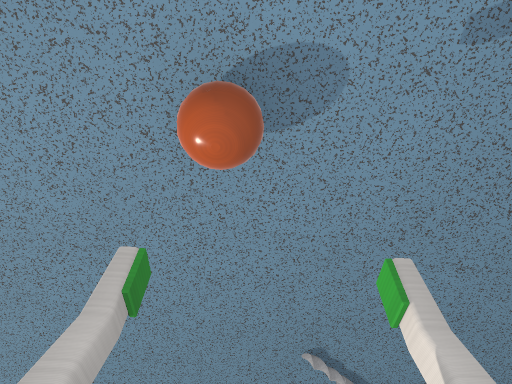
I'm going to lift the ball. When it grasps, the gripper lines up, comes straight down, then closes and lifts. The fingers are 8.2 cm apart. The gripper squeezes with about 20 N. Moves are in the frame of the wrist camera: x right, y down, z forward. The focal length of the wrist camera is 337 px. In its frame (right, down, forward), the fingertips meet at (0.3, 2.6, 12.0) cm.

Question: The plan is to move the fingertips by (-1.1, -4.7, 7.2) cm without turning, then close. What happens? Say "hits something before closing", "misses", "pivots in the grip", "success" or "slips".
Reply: slips
